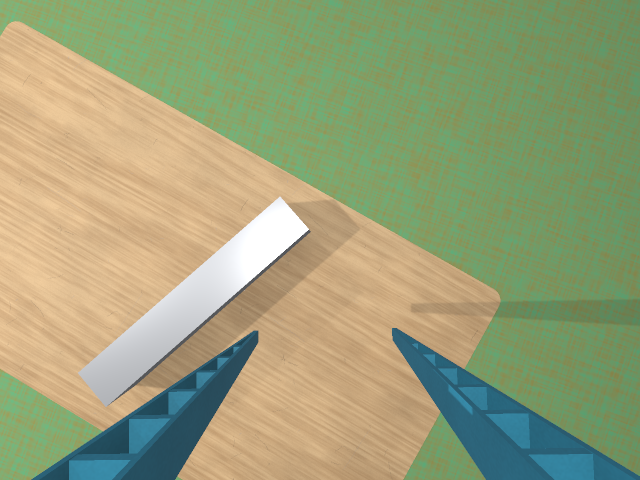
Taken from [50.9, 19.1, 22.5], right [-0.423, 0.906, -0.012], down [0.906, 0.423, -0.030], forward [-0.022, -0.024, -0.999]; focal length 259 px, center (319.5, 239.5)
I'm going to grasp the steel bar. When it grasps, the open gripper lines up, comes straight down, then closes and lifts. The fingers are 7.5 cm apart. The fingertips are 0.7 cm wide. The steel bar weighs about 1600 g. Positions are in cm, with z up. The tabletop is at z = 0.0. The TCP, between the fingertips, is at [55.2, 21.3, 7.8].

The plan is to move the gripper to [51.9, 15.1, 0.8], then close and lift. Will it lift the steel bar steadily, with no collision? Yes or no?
No

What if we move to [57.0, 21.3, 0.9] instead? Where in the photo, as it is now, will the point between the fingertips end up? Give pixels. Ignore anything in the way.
[315, 326]

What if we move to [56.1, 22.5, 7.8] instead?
[338, 357]
